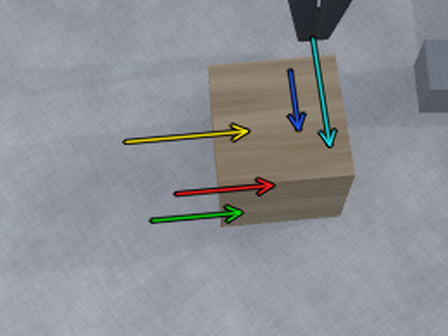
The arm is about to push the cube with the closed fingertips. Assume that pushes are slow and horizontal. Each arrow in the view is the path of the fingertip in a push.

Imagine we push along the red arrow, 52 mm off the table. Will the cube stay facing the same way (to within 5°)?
No.
